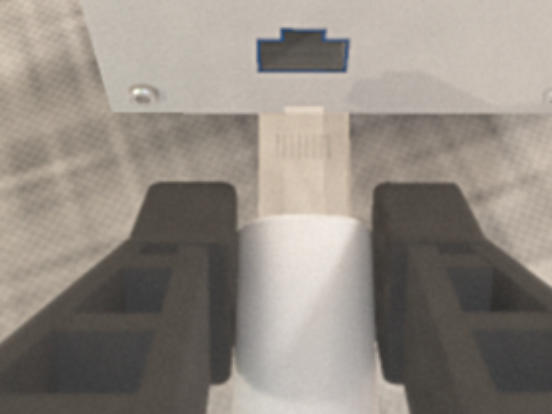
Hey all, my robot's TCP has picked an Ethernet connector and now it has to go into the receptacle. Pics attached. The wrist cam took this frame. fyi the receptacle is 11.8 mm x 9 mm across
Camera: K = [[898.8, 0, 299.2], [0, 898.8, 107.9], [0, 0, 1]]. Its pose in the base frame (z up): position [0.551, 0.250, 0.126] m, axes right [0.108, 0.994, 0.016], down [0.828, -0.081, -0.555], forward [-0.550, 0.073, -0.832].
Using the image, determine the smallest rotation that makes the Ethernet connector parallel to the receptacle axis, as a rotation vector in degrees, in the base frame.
[-1, -9, 0]

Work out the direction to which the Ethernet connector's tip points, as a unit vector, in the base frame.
[-0.98, 0.10, 0.16]

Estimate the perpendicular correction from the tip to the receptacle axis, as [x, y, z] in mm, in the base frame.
[0.0, 0.0, -0.1]

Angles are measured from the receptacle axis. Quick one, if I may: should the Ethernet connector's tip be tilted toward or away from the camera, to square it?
Away

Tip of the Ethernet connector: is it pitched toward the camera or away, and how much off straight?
Toward, 9.5°
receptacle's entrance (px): (302, 55)
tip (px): (303, 121)
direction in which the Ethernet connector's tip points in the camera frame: [-0.01, -0.91, 0.41]
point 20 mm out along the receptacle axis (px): (304, 180)
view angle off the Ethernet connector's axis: 66.6°
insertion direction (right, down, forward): [-0.01, -0.83, 0.55]
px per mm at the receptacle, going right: 7.1
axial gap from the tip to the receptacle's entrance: 1.10 cm
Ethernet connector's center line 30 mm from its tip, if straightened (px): (306, 340)
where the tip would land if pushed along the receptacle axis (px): (302, 55)
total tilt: 9.5°
